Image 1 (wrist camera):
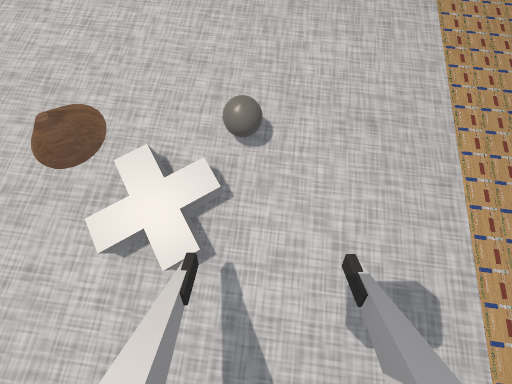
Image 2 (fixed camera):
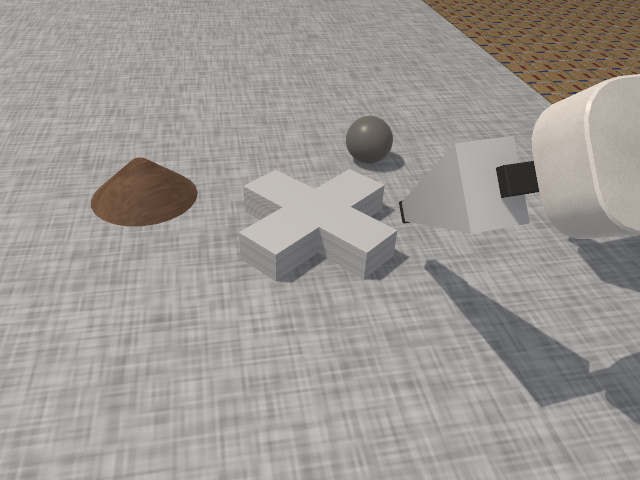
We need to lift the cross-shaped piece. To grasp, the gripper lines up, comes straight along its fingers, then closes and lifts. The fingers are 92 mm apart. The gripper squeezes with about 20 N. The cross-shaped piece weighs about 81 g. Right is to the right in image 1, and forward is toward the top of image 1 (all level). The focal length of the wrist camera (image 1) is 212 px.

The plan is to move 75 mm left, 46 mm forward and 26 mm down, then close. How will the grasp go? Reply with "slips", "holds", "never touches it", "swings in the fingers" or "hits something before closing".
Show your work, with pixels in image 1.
Open fingertips: (117, 198) and (231, 199)
Their height above the table: 9 mm
Way in: a finger hits the cross-shaped piece at (103, 221).
Answer: hits something before closing

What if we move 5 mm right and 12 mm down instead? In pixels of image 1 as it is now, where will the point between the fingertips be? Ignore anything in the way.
(276, 259)

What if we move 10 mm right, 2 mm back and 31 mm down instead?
(280, 260)
